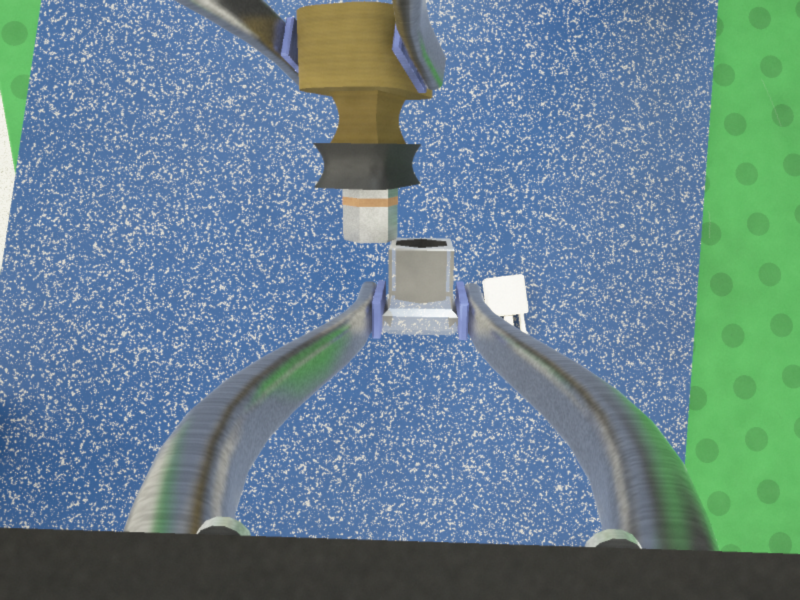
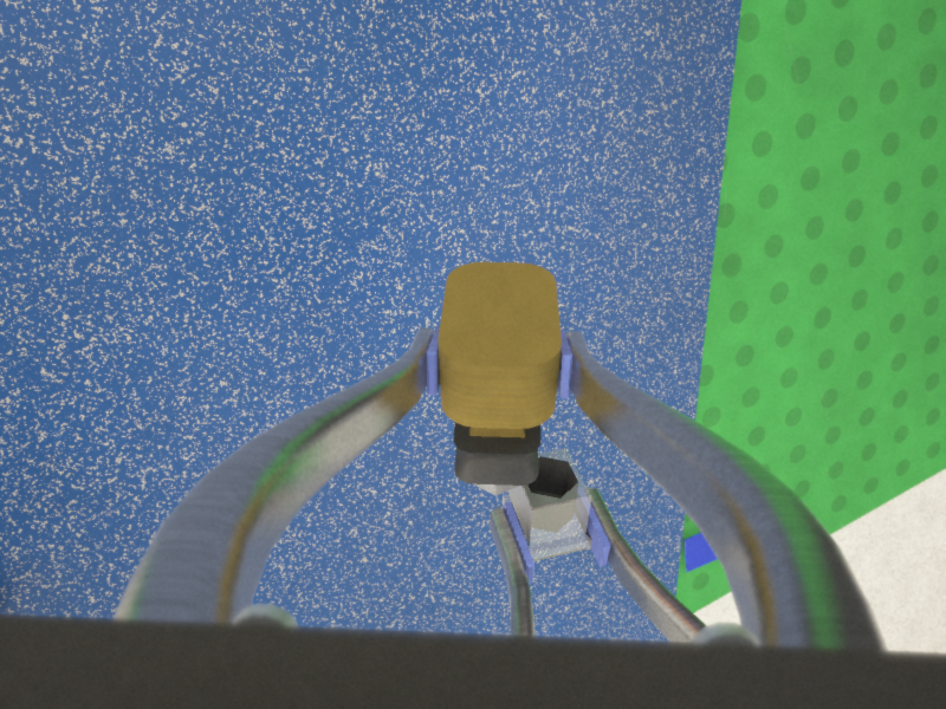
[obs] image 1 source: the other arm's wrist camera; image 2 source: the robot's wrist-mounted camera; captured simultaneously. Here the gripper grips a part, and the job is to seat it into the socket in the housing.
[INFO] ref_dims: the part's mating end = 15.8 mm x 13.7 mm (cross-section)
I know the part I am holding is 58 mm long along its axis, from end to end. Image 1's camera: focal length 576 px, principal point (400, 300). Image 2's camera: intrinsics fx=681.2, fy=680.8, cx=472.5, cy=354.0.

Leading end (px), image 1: (370, 239)
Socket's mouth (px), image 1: (421, 243)
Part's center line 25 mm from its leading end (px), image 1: (370, 150)
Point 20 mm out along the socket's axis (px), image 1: (422, 170)
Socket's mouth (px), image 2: (550, 476)
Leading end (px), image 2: (496, 475)
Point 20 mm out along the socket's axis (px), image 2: (554, 426)
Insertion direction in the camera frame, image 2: [0.00, 0.78, 0.62]
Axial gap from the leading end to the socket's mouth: 0.1 mm
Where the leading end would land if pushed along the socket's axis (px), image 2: (496, 475)
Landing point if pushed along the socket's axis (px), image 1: (370, 239)
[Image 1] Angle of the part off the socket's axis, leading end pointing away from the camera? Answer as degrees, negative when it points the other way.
0
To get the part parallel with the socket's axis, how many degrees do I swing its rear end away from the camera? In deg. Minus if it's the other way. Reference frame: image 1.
0
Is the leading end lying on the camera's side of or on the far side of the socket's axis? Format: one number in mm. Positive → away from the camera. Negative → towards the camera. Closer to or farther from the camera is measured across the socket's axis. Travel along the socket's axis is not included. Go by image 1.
5.1
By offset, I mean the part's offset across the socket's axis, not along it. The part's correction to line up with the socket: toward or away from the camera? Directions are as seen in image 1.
Toward
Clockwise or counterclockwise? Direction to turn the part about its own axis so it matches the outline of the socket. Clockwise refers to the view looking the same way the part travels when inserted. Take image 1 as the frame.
Counterclockwise
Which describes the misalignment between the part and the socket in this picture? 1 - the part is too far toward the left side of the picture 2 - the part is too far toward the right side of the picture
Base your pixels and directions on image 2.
1
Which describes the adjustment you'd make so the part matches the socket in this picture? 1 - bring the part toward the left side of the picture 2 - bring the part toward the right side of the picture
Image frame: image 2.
2
